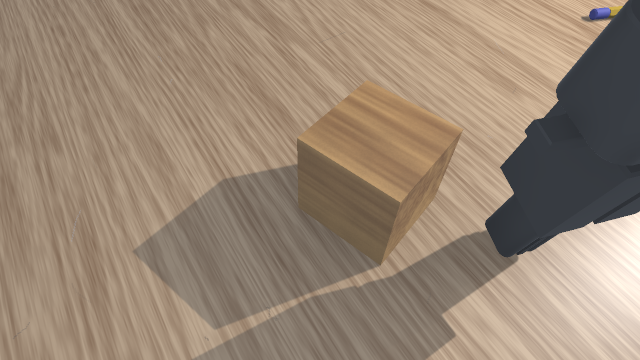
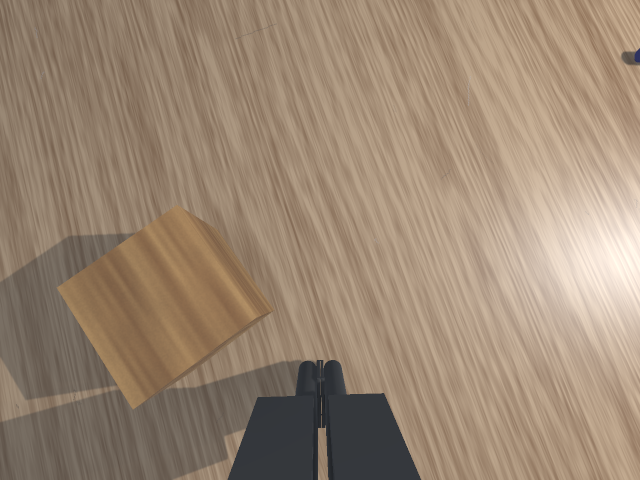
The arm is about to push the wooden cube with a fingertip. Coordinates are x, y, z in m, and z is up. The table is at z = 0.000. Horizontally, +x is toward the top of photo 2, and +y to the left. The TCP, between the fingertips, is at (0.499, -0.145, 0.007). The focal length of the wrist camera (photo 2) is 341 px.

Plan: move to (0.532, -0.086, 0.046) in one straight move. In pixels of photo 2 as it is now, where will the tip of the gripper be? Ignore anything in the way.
(161, 315)

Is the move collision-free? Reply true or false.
false
